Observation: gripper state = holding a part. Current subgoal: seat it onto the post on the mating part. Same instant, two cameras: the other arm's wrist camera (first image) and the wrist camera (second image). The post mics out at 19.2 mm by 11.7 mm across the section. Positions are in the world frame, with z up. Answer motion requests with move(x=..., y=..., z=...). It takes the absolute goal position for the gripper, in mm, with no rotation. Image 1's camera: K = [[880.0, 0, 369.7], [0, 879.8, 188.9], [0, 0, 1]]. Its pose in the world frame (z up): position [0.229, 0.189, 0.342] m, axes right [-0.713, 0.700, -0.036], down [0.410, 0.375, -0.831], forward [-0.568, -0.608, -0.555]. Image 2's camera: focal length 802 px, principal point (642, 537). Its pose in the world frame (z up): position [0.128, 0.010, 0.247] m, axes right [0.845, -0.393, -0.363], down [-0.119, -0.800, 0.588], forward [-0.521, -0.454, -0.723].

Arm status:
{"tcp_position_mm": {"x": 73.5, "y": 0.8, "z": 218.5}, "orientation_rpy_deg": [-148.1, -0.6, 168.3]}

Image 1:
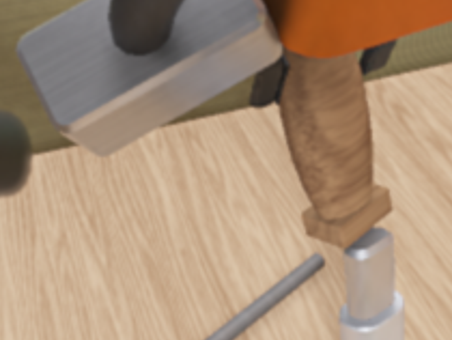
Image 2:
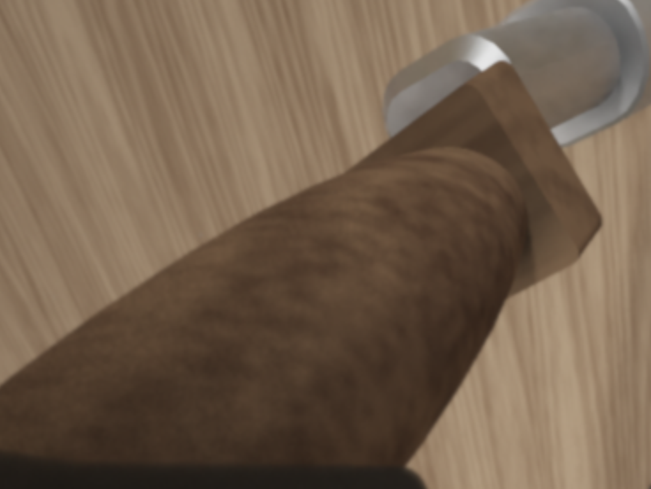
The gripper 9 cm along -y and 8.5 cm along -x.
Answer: move(x=-11.5, y=-89.2, z=218.5)
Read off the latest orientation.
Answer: [-148.1, -0.6, 168.3]
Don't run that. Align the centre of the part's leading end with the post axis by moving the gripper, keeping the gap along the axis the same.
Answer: move(x=73.2, y=9.4, z=218.5)
